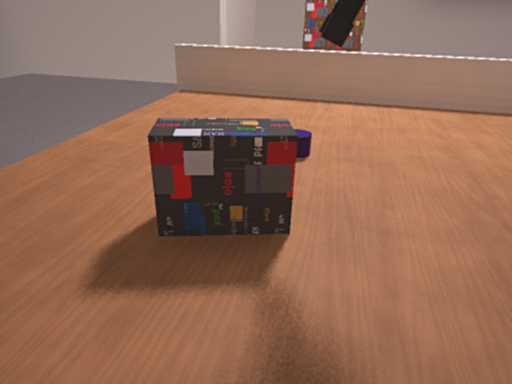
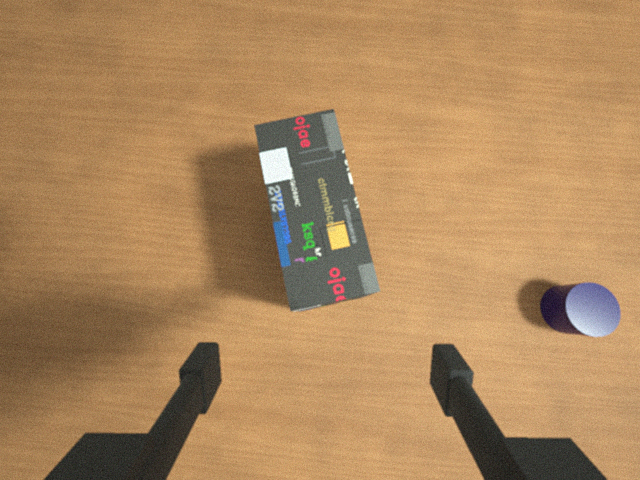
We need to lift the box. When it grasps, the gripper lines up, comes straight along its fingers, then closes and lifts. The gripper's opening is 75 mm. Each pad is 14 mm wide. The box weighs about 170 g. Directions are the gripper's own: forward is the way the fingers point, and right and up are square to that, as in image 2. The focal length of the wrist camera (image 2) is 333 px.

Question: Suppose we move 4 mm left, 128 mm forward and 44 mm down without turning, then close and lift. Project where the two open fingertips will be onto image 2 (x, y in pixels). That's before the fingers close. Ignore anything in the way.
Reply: [270, 316] and [369, 316]

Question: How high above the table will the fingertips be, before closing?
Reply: 40 mm

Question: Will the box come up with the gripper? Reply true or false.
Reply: false
